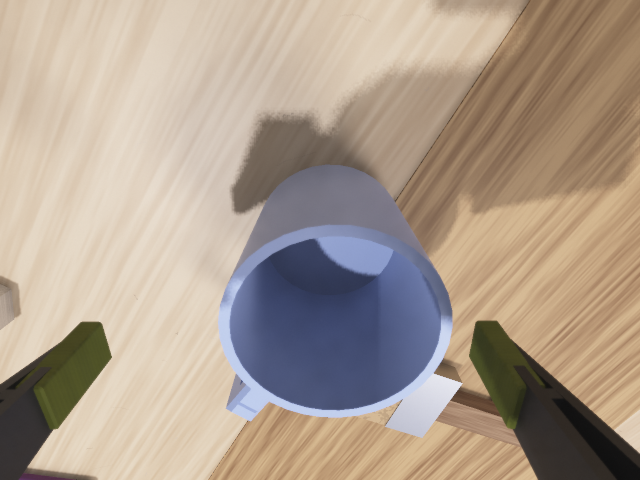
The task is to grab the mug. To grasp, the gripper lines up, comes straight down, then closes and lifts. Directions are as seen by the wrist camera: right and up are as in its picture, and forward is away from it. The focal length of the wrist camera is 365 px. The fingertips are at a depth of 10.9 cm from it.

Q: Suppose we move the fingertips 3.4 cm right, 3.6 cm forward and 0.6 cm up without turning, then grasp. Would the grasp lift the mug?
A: No.
